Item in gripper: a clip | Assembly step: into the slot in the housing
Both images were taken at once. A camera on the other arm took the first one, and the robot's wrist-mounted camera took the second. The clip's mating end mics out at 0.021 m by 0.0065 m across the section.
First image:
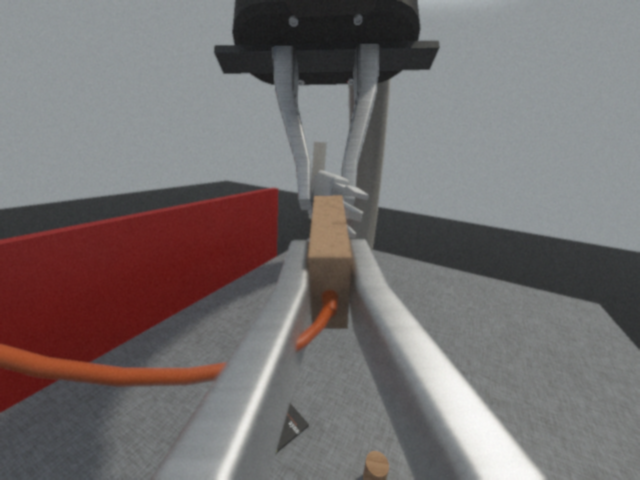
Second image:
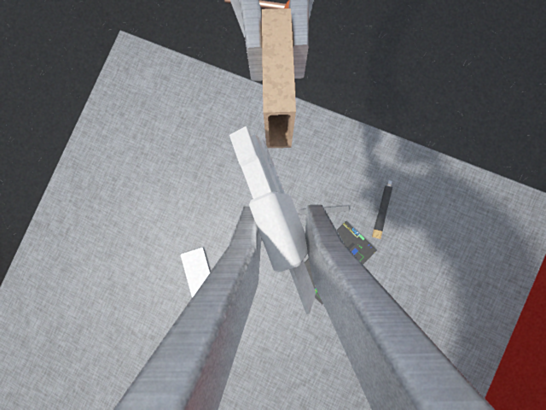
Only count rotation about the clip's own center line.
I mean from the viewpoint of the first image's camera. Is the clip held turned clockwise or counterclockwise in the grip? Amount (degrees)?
17° clockwise

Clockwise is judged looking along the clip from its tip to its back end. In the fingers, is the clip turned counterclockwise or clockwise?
clockwise

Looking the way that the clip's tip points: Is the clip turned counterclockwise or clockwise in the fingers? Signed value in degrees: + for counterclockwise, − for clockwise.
17
